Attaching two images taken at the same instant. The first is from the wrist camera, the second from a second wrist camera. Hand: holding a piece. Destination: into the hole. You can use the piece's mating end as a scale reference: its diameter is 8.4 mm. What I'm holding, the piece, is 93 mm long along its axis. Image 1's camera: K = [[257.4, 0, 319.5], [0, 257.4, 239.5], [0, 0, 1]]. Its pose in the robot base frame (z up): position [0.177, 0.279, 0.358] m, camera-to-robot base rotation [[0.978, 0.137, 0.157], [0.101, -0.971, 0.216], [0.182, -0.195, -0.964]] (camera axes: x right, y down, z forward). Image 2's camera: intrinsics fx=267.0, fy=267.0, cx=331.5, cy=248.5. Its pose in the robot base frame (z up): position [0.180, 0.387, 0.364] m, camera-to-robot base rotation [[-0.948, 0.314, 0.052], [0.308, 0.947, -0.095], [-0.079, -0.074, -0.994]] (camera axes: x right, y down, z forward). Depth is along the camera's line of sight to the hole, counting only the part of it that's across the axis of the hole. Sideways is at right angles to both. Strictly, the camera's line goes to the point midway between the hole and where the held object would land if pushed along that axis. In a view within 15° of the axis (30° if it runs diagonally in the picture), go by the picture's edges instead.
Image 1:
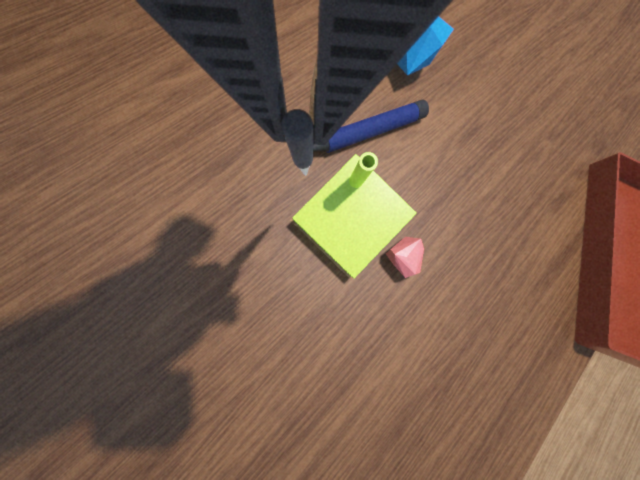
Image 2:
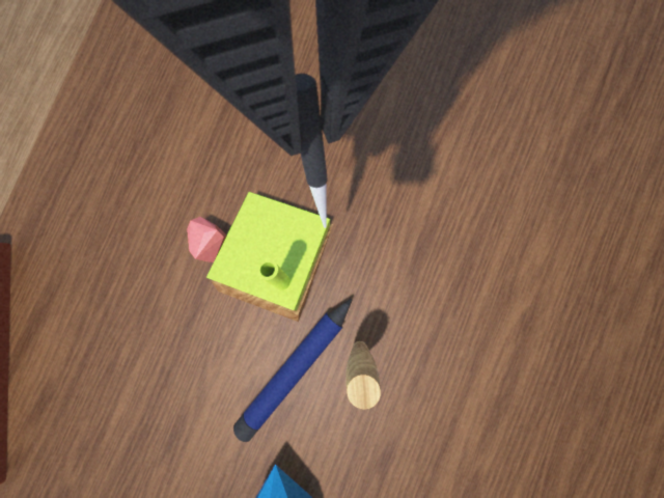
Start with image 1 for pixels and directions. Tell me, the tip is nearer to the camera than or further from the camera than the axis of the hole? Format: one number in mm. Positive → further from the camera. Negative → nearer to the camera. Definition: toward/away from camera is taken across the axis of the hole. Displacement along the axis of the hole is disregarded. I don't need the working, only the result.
-22.2
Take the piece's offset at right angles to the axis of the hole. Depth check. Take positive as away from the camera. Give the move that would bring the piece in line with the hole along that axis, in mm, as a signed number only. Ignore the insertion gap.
+22.2
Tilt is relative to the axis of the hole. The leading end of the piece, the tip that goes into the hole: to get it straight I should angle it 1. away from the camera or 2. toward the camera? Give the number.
2
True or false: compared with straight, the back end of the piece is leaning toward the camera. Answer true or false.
true
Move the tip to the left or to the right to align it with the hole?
Right
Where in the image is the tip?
(305, 174)
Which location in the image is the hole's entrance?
(368, 161)
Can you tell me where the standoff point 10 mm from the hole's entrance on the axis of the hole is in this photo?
(372, 156)
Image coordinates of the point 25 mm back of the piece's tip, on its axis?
(304, 167)
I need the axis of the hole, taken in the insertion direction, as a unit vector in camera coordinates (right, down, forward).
[-0.03, 0.04, 1.00]
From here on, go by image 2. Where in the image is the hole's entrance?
(267, 269)
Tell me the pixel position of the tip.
(325, 226)
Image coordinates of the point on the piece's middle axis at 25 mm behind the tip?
(321, 204)
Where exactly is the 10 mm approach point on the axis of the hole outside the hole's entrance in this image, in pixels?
(263, 266)
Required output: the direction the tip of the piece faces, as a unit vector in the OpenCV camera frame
[0.06, 0.39, 0.92]
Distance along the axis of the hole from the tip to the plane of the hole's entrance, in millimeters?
2.5 mm
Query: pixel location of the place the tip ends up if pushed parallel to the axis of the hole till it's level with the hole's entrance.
(325, 227)
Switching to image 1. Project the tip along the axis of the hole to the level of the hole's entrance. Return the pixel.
(305, 175)
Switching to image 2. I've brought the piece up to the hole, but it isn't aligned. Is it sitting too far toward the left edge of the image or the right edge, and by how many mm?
The right edge, 42.8 mm
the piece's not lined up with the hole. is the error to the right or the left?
to the right
